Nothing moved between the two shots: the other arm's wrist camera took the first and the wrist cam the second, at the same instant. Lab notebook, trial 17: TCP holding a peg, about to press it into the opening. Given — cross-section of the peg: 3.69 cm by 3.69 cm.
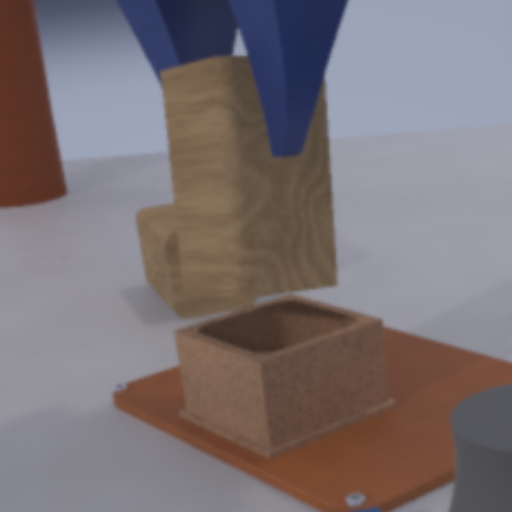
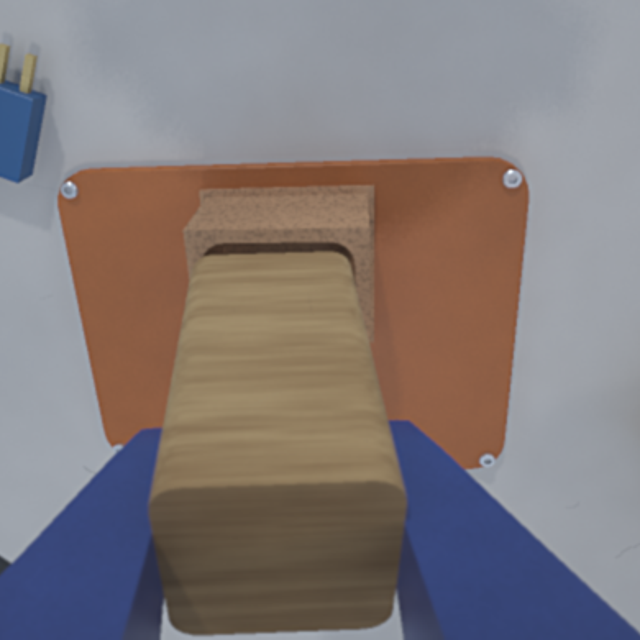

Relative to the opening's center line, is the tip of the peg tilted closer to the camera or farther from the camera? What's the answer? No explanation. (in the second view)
closer
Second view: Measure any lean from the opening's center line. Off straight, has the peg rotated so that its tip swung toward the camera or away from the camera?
Toward the camera
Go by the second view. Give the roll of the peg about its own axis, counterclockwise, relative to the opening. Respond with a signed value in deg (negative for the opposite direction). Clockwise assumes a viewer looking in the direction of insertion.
-3
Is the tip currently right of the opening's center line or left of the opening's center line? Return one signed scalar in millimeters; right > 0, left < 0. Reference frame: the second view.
-1
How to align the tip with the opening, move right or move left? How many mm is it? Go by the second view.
1 mm right
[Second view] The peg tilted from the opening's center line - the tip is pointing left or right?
left
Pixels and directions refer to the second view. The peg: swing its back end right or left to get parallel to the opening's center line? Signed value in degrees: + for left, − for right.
9
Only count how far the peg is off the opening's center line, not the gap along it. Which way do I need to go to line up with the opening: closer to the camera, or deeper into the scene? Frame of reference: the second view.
Deeper into the scene.
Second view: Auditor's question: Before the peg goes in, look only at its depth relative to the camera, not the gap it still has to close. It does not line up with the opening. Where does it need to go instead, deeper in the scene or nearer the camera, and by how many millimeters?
Deeper in the scene, 5 mm
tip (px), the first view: (259, 289)
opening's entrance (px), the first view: (276, 325)
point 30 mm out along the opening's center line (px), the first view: (265, 228)
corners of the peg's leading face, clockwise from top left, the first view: (177, 293), (277, 280), (344, 285), (239, 299)
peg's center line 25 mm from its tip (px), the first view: (252, 204)
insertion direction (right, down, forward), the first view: [0.09, 0.88, 0.46]
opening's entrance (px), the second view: (280, 312)
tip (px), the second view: (272, 319)
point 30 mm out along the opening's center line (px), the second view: (265, 377)
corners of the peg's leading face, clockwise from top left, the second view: (189, 255), (351, 251), (345, 375), (202, 379)
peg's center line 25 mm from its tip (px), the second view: (274, 391)
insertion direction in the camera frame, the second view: [0.11, -0.39, 0.92]
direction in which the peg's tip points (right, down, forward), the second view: [-0.03, -0.50, 0.86]
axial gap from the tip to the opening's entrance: 13 mm
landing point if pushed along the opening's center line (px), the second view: (278, 295)
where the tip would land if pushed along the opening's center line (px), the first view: (264, 329)
